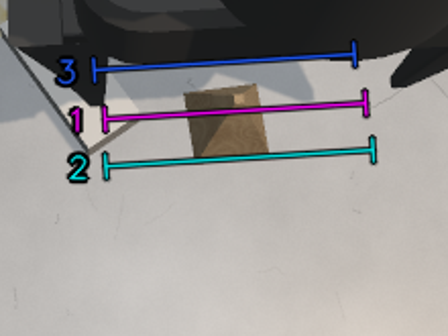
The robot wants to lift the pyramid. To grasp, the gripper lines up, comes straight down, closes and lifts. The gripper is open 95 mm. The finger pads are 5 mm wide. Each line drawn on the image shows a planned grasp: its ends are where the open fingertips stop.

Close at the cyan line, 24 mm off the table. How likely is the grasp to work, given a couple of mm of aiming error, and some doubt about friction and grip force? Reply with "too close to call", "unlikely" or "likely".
unlikely
